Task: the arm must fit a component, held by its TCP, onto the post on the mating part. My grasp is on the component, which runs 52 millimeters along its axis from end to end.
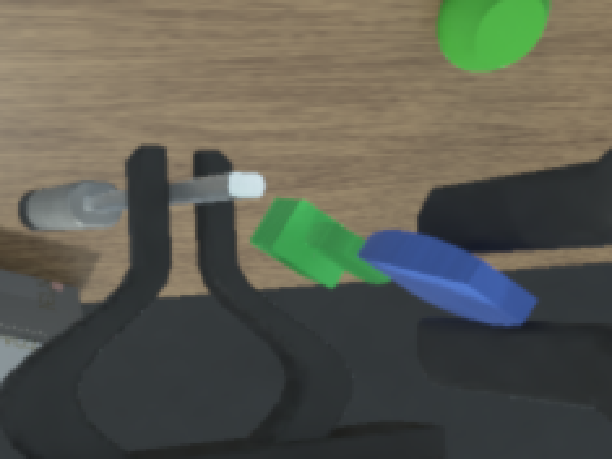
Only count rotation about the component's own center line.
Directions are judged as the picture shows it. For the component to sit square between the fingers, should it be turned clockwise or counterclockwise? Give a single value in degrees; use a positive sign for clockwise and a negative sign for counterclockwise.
-31
